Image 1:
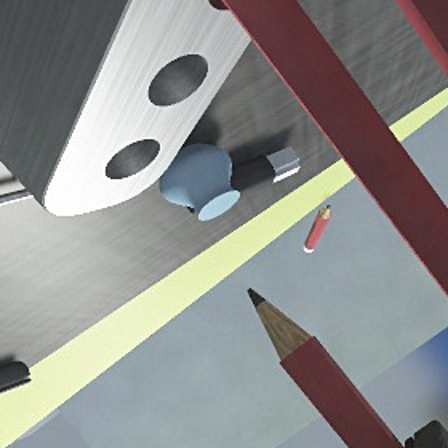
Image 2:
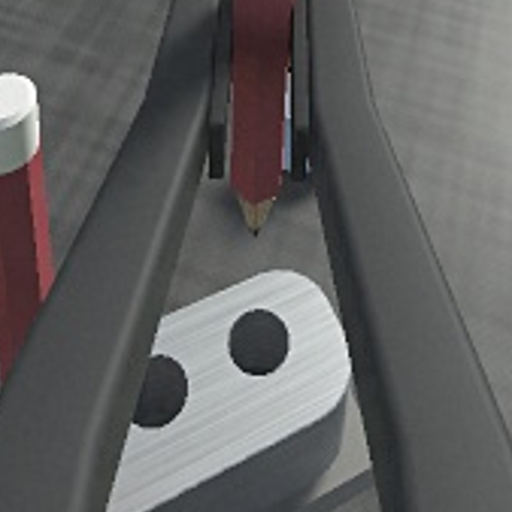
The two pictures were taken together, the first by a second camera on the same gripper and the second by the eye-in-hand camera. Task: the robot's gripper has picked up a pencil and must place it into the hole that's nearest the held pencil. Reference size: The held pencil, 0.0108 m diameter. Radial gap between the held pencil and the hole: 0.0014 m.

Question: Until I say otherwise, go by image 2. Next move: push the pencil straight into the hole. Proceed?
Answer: No. Tilt the pencil's tail end 5° further from the camera, pivoting on its leading end. Shift the pencil 1.7 mm to the right and 2.6 mm further from the camera. Then slide it straight in.
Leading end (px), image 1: [248, 289]
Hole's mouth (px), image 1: [133, 159]
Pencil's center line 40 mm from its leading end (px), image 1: [355, 420]
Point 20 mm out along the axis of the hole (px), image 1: [195, 231]
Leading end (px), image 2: [254, 234]
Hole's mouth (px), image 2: [258, 341]
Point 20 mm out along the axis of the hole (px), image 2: [261, 280]
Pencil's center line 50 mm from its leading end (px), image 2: [261, 59]
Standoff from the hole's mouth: 37.9 mm
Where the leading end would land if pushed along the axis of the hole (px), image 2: [250, 354]
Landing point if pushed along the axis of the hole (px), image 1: [131, 152]
